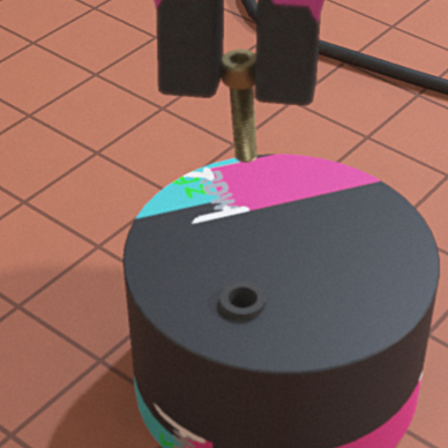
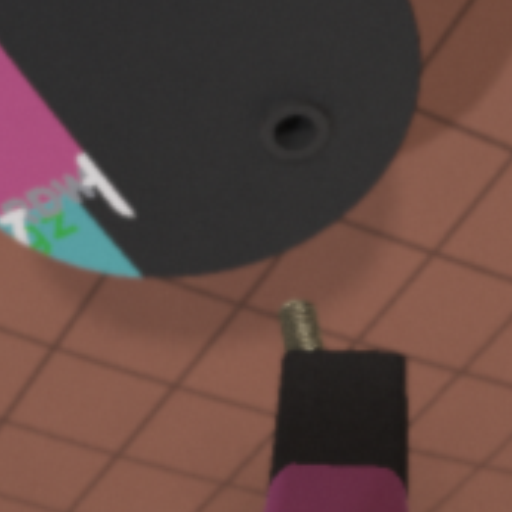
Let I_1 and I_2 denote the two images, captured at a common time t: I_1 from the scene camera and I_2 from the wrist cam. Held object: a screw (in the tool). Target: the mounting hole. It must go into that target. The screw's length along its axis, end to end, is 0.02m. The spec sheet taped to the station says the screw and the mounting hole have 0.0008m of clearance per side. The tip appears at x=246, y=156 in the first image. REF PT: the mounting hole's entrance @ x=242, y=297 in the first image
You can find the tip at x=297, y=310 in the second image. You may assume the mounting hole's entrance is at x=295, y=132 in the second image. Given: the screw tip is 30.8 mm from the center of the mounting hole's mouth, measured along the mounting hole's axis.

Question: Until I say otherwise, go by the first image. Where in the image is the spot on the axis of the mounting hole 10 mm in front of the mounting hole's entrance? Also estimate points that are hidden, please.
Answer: x=242, y=259
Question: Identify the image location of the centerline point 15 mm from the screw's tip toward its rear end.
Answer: x=241, y=83
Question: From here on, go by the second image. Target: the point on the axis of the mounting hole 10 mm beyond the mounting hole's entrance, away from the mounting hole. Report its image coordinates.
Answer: x=306, y=182
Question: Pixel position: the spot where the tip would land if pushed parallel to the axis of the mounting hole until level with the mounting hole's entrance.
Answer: x=265, y=135
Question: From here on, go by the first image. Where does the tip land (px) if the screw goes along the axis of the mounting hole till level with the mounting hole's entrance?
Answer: x=244, y=283
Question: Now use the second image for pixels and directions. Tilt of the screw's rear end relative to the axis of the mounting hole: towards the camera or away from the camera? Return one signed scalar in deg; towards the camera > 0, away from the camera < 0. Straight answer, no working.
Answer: -3
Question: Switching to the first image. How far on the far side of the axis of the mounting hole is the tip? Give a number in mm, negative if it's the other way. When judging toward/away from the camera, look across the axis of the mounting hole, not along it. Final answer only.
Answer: 4
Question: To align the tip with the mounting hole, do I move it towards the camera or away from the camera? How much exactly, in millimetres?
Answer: towards, 4 mm
